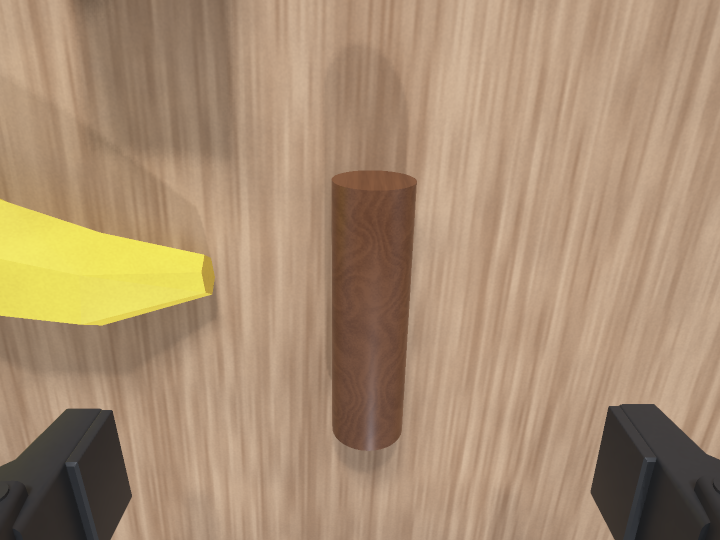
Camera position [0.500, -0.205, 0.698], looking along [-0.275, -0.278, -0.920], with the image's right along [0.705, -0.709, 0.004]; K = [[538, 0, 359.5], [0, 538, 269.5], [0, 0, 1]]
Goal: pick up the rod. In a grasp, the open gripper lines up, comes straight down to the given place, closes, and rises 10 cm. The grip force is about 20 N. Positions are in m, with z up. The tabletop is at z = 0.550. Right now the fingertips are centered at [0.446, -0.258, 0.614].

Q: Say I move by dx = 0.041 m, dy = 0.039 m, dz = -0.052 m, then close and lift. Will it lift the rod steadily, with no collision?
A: No

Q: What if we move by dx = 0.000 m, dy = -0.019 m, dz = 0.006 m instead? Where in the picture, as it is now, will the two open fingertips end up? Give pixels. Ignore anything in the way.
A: [191, 528] and [666, 524]

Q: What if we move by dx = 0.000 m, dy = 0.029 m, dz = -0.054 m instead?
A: [114, 259] and [457, 257]
